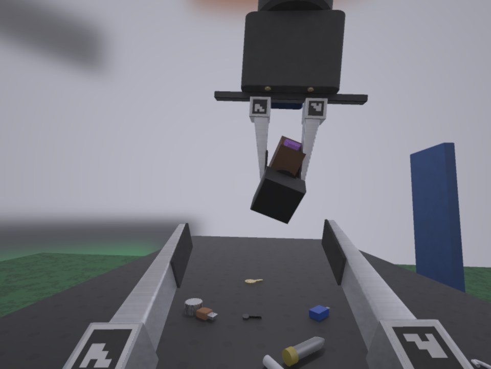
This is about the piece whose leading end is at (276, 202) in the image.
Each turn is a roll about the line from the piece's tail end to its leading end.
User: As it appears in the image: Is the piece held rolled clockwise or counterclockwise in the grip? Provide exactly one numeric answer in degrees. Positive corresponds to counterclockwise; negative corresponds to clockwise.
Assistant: -19
